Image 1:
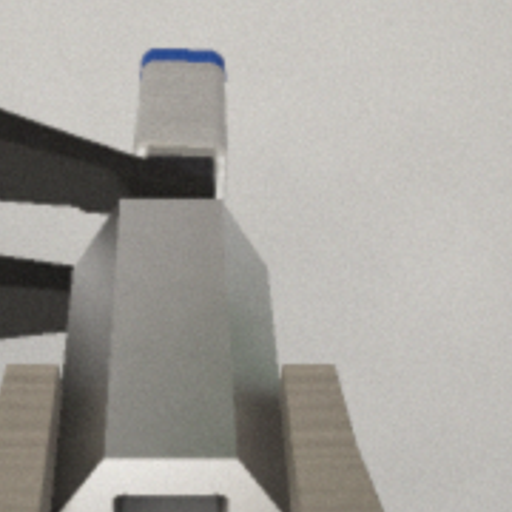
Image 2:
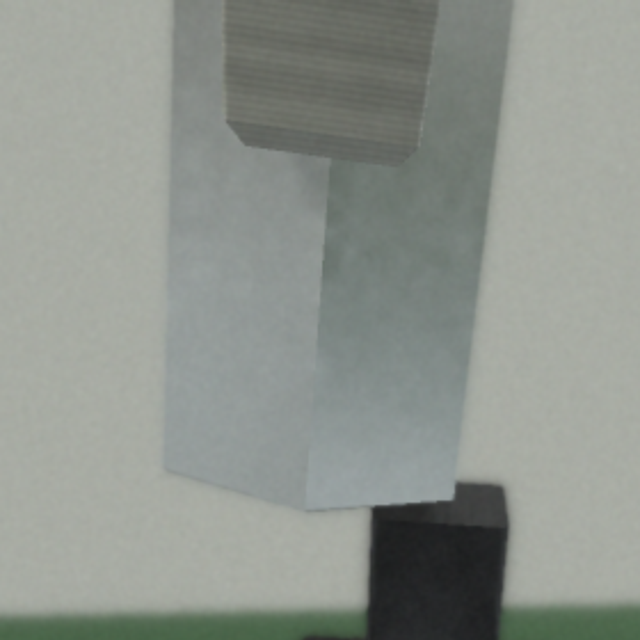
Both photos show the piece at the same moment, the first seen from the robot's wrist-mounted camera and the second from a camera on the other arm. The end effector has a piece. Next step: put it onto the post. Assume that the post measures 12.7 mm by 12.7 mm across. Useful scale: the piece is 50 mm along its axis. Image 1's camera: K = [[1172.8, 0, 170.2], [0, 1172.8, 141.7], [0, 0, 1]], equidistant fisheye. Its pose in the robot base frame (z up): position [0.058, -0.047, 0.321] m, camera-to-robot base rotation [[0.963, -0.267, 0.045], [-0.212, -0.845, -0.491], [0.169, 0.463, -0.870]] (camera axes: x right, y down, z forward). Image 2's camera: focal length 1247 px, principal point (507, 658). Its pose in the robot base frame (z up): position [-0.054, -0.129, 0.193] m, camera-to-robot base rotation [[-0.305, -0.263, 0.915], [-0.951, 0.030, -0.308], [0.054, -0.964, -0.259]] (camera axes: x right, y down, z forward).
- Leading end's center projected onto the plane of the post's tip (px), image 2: (313, 495)

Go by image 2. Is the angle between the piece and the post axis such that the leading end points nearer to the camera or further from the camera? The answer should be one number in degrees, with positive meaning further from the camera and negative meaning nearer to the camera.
-1
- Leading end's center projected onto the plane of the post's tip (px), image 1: (171, 255)

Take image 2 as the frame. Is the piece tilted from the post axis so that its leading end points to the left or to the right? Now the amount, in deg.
3° left
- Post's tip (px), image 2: (440, 500)

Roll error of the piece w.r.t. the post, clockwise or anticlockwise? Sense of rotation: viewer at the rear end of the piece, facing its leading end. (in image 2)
Anticlockwise

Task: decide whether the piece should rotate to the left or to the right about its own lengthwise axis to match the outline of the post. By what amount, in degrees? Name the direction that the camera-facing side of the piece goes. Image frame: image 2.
2° left
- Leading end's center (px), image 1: (170, 267)
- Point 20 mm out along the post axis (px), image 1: (172, 403)
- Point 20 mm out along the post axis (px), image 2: (455, 281)
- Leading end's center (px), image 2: (314, 464)
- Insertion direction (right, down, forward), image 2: [-0.09, 0.90, 0.44]
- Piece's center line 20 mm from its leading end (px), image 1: (170, 358)
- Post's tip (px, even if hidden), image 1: (174, 318)

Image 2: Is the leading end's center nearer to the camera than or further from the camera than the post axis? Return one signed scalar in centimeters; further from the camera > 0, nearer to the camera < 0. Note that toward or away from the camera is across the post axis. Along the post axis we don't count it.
-0.06

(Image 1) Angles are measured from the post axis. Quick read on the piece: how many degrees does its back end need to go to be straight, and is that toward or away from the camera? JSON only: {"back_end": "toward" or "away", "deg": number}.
{"back_end": "toward", "deg": 3}

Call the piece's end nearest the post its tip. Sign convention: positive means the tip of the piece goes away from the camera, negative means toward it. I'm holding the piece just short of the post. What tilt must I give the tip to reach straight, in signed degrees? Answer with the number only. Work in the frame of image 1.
3

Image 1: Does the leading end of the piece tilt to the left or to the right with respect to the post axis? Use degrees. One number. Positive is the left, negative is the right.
1

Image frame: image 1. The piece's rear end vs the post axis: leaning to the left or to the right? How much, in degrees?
1° right
